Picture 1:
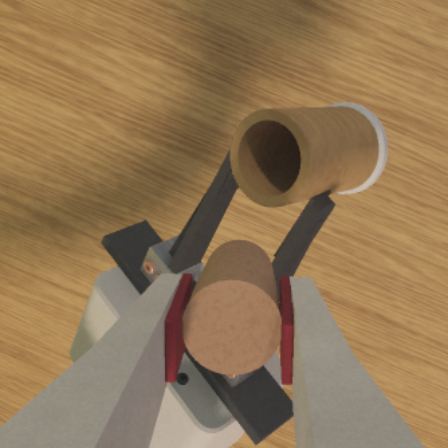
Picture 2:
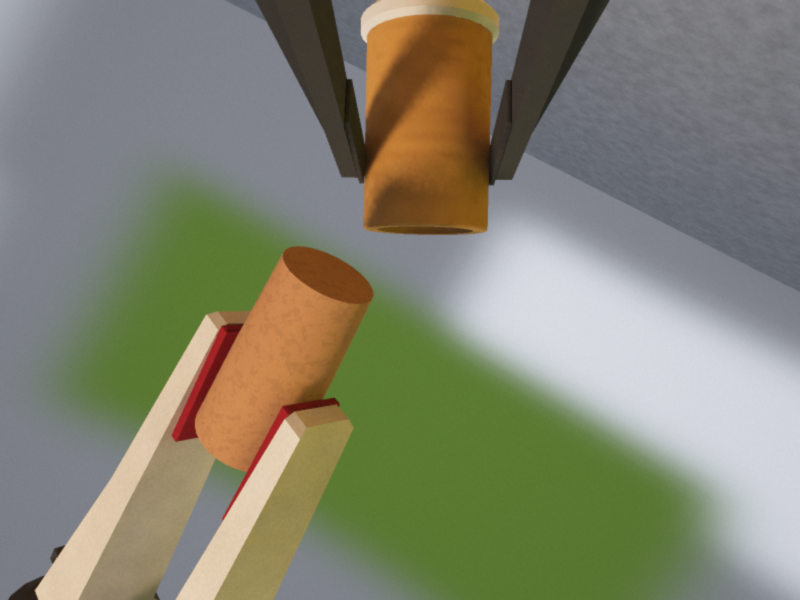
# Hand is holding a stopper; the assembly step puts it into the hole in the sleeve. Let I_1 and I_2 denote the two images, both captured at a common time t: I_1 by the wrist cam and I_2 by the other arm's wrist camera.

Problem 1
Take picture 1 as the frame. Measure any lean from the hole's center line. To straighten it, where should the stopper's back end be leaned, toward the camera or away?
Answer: It should be leaned away from the camera.
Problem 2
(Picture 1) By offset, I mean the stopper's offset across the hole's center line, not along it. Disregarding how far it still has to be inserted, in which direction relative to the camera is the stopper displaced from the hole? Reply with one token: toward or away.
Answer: away
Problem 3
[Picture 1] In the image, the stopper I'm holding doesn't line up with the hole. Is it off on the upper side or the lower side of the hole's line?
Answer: lower
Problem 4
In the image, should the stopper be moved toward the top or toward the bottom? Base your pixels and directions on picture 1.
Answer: Top
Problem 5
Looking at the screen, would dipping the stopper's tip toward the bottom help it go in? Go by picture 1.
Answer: Yes
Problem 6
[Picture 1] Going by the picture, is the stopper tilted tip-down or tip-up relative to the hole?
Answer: tip-up
